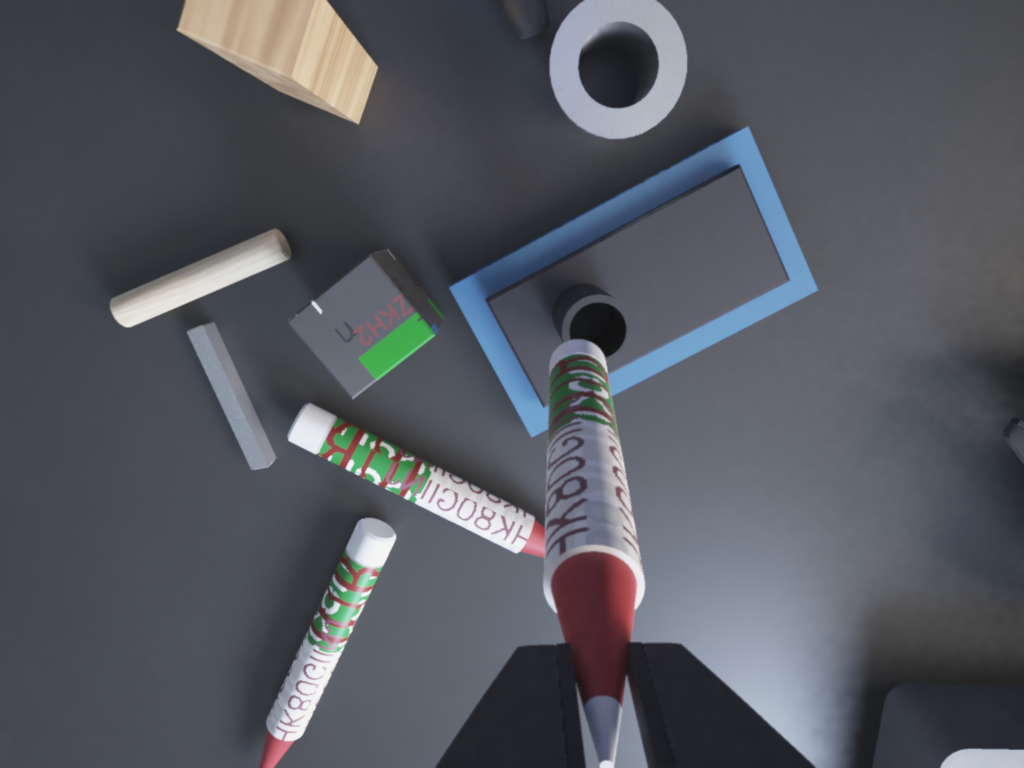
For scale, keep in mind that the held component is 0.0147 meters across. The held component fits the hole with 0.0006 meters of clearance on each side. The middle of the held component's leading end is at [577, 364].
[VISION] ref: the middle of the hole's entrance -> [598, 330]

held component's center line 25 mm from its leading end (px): [580, 403]
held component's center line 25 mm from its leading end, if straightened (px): [590, 386]
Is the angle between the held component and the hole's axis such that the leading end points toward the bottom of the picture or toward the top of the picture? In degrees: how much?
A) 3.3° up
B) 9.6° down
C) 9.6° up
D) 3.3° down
C
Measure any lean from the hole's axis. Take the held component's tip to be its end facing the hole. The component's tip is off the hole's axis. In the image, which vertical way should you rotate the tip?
Down
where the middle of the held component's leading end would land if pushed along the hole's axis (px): [573, 357]
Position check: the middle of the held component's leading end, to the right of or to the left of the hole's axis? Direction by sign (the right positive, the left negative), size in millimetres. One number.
-6.7
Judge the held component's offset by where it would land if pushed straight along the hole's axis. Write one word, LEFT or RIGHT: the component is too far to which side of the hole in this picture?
LEFT
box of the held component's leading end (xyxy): [553, 341, 601, 386]
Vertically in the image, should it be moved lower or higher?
Higher
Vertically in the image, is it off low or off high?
Low
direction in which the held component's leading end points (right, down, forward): [0.06, -0.38, 0.92]
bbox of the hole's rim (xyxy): [569, 302, 626, 358]
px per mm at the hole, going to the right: 3.6
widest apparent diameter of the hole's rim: 58 px
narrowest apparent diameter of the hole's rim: 56 px
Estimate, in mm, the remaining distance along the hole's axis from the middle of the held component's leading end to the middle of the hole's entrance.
Hard to tell from nearly end-on: probably 1 to 21 mm. A look from the side would settle it.
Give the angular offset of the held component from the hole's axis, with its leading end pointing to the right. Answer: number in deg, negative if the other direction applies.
4.8
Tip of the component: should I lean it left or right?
Left.
